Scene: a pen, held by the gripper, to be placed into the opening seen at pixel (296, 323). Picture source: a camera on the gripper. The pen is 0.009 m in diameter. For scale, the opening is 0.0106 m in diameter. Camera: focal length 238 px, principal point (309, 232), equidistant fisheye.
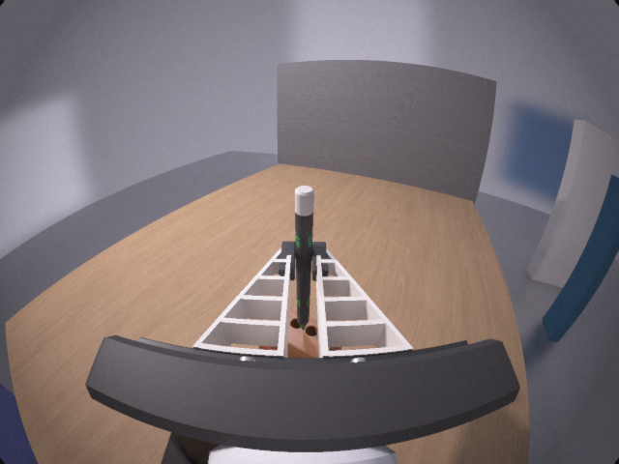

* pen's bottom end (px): (303, 330)
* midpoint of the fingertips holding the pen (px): (303, 246)
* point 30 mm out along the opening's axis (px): (296, 299)
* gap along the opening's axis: 1.1 mm
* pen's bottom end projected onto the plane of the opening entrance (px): (303, 331)
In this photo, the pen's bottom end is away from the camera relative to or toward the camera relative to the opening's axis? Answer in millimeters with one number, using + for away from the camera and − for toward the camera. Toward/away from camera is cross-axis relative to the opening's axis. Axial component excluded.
-9.1
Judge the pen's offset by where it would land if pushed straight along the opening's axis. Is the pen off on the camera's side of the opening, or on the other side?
the camera's side
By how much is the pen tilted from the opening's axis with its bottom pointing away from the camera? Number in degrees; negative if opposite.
+7
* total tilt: 7°
